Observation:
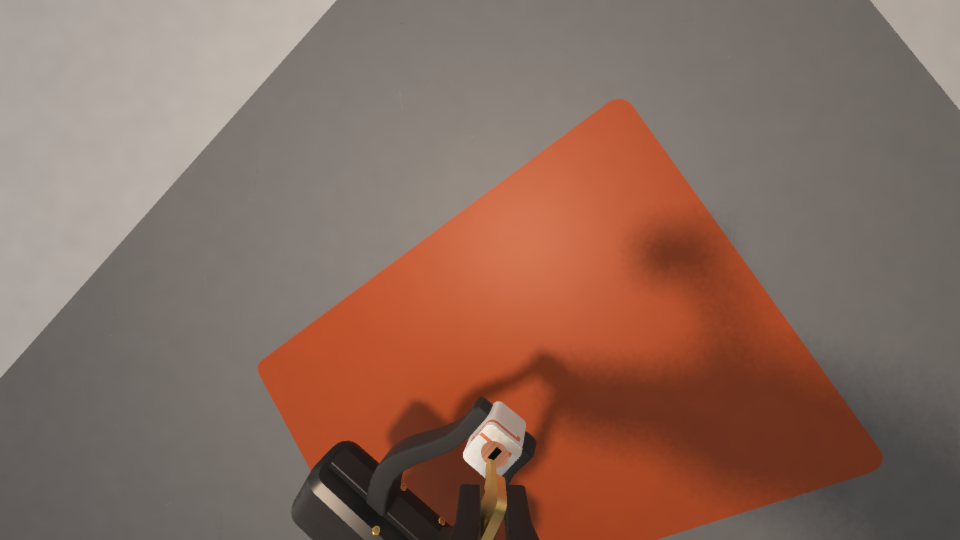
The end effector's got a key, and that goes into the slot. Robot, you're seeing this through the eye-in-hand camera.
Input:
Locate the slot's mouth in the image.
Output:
[494, 454]
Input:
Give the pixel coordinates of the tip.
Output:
[489, 463]
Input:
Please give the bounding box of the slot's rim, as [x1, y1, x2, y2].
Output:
[487, 446, 502, 461]
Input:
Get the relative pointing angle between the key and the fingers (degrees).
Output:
0.0
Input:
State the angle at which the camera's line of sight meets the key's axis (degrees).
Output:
31.1
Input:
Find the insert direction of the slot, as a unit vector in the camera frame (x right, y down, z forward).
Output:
[0.23, -0.12, 0.97]
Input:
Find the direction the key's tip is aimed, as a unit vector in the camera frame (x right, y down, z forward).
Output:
[0.02, 0.00, 1.00]
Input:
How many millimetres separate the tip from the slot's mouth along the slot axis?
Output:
5 mm
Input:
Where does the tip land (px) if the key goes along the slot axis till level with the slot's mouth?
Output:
[492, 455]
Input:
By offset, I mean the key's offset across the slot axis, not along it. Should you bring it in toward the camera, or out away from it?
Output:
In toward the camera
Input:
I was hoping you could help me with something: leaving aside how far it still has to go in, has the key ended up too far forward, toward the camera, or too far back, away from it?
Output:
back
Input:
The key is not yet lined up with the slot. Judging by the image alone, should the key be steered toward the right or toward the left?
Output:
Toward the right
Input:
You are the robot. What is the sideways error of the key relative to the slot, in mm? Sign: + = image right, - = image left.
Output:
-1 mm
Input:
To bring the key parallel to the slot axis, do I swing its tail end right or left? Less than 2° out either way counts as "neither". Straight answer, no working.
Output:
left
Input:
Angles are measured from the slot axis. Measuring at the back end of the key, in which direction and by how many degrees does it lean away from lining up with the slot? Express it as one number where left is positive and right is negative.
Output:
-10.3°
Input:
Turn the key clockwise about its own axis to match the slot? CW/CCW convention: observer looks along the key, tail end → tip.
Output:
yes
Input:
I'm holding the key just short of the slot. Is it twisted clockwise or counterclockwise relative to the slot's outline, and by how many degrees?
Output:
Counterclockwise, 11.9 degrees.
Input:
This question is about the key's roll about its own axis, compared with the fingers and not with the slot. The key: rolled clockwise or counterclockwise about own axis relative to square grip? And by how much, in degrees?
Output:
24.6° clockwise
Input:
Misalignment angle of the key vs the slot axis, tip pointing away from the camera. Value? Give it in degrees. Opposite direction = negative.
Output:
10.2
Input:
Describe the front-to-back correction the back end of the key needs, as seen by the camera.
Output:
Leaning away from the camera
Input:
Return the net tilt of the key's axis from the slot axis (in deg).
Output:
14.5
